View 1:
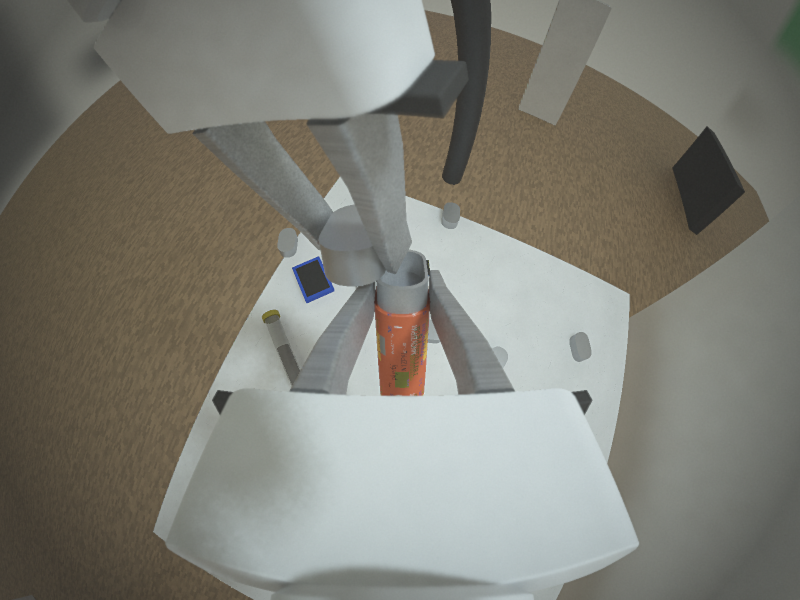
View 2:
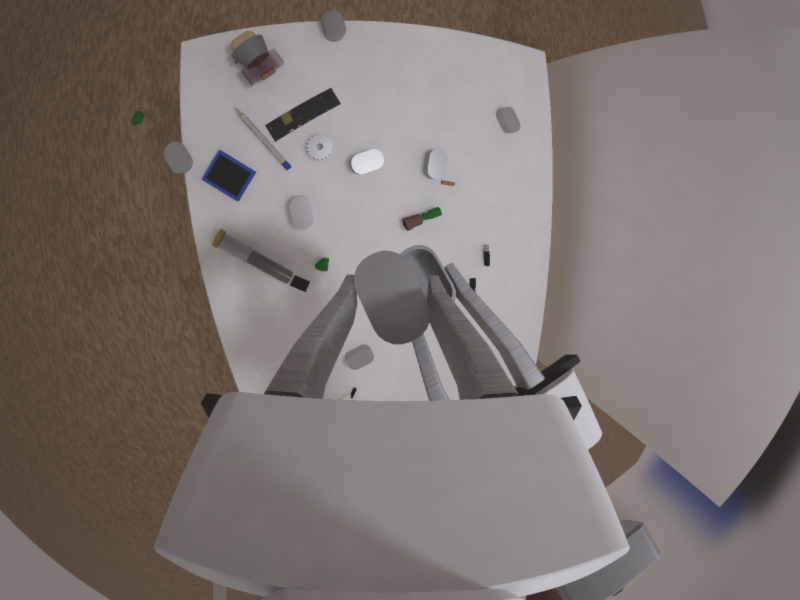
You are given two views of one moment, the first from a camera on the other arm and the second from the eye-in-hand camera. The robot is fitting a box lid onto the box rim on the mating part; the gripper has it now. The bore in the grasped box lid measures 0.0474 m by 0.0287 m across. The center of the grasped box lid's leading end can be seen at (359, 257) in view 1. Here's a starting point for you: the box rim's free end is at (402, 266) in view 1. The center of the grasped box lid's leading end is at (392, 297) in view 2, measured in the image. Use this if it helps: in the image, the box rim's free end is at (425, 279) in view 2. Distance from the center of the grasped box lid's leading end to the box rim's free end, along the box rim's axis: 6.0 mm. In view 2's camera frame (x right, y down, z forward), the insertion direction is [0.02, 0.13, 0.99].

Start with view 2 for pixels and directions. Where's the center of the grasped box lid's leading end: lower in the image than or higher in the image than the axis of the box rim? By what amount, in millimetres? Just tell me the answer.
Lower, 11.2 mm
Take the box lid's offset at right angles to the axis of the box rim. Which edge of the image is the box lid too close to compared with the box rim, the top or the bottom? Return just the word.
bottom
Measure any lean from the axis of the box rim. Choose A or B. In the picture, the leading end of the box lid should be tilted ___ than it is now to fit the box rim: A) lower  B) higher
A
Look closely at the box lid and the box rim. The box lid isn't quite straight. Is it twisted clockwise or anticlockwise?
clockwise
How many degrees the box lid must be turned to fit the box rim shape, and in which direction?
4° counterclockwise
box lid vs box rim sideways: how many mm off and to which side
20.0 mm, left
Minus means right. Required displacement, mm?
-20.0 mm
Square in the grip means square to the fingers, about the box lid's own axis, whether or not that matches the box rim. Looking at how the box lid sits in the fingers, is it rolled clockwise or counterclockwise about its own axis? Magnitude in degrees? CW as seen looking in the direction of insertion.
Counterclockwise, 25 degrees
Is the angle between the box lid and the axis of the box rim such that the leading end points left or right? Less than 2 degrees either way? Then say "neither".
Left
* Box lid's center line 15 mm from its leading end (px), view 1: (356, 232)
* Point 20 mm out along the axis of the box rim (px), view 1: (402, 232)
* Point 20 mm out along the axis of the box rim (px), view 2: (427, 273)
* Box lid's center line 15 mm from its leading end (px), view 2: (392, 297)
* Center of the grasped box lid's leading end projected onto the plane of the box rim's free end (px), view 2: (392, 298)
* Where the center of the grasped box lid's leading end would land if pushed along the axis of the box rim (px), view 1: (359, 267)
